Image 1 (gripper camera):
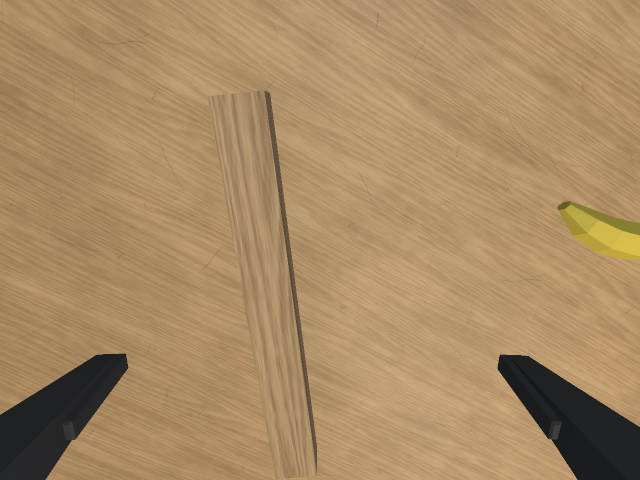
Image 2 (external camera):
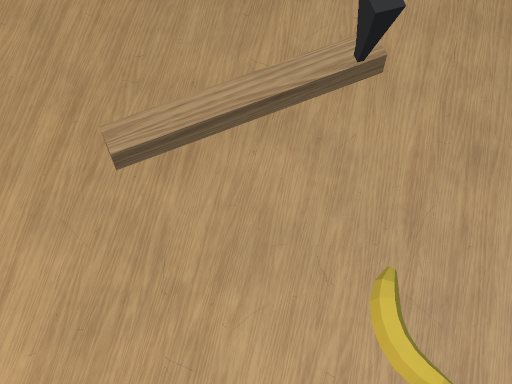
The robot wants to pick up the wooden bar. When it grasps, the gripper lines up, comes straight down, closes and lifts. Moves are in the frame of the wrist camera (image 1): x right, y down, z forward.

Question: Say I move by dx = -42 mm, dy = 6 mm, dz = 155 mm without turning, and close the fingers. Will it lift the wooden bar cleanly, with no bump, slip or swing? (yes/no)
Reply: yes
